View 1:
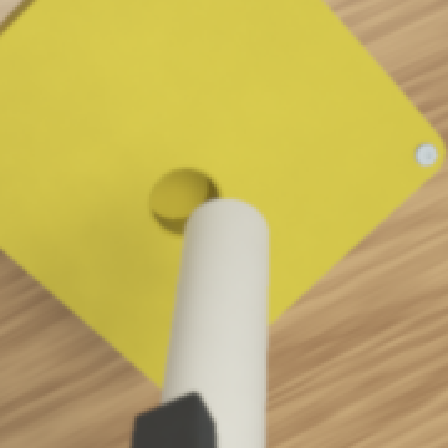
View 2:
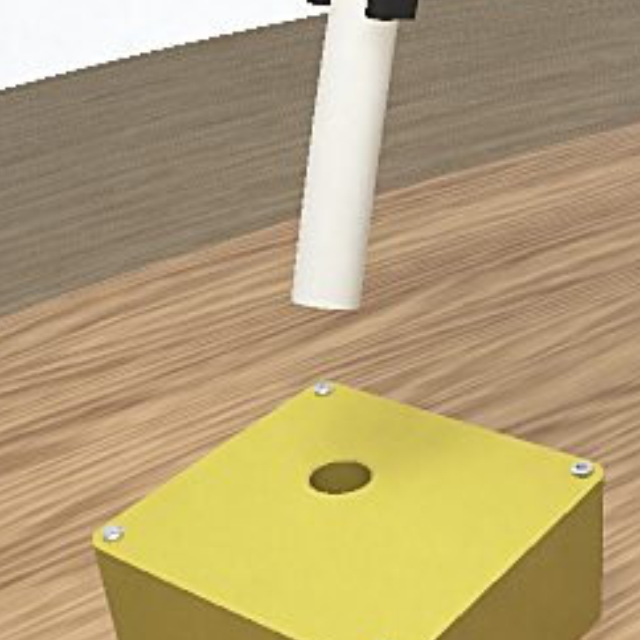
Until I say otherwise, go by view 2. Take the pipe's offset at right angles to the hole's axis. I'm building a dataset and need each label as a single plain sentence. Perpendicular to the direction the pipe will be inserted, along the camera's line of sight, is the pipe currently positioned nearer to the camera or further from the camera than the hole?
It is positioned nearer to the camera.

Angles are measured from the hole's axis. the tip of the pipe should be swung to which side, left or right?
right

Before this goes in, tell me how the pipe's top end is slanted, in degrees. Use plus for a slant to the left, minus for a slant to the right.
-12°

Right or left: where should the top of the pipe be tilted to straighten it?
left

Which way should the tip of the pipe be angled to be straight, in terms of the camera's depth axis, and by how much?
Away from the camera, 16°

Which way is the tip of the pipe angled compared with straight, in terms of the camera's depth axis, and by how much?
Toward the camera, 16°
